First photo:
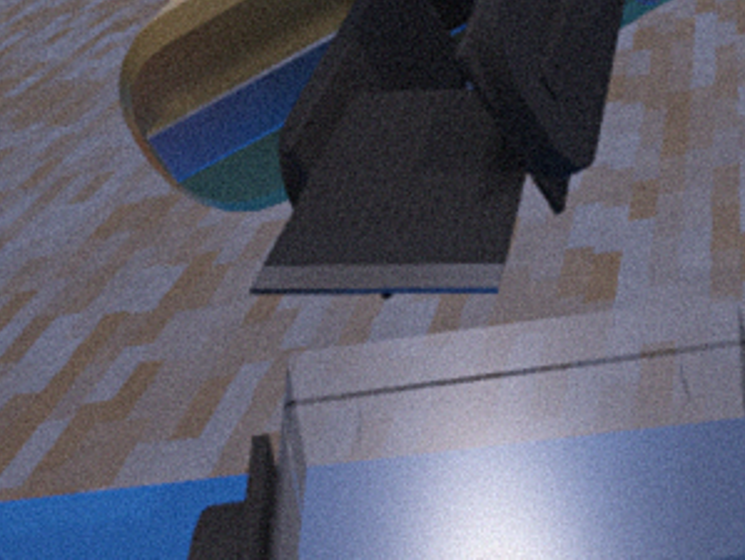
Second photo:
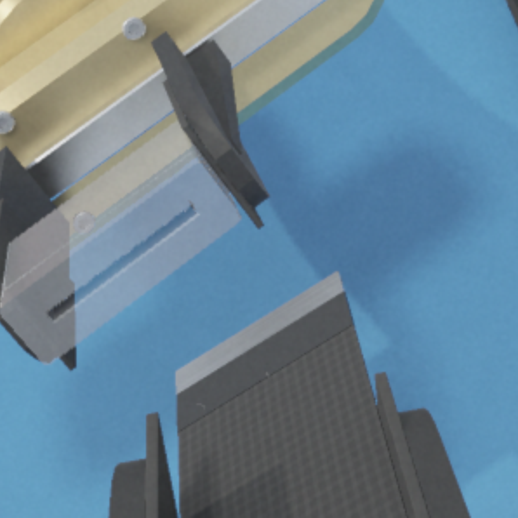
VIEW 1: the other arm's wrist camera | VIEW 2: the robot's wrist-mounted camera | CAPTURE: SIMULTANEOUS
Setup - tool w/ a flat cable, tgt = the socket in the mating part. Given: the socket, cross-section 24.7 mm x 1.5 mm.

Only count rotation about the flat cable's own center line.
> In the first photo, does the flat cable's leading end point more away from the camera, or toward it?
toward
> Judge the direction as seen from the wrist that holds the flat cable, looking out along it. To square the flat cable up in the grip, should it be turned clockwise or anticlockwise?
clockwise
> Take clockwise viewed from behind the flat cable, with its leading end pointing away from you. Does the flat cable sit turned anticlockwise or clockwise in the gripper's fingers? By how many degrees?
27 deg anticlockwise
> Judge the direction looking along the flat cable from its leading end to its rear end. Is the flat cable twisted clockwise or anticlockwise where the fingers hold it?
clockwise
